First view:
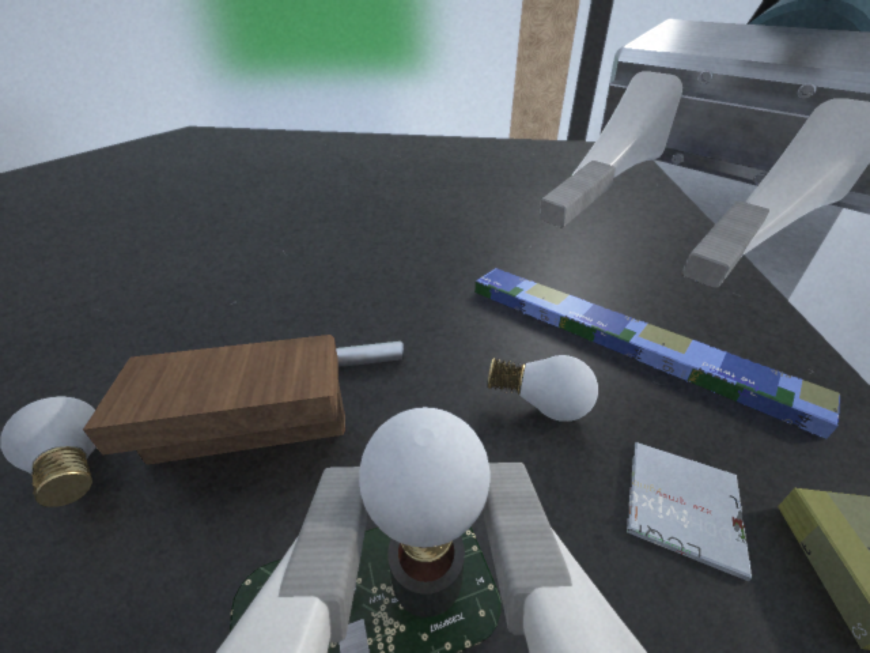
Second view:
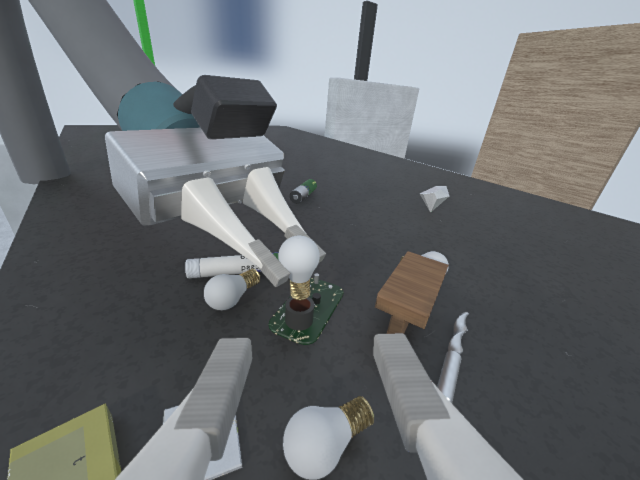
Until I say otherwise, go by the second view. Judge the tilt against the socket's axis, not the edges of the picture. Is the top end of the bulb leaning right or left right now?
Left
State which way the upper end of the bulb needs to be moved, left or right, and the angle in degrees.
Right, 4 degrees
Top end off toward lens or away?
away
